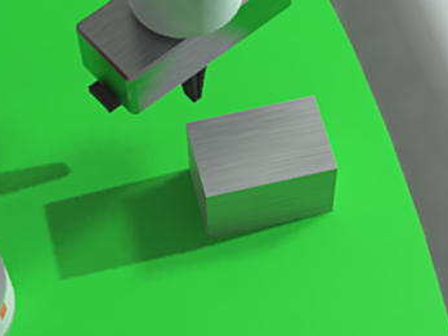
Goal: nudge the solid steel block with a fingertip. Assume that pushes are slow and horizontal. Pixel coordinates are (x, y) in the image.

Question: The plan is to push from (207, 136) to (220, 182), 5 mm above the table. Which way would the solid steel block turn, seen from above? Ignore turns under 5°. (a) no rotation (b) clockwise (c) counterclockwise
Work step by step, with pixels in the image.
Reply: In the image, it goes mostly down.
The center of mass is at (260, 168). Projected to the push's height, it's at (260, 185).
The push's line passes left of the center of mass.
Pushing down, left of the center of mass, turns it counterclockwise.
Answer: c
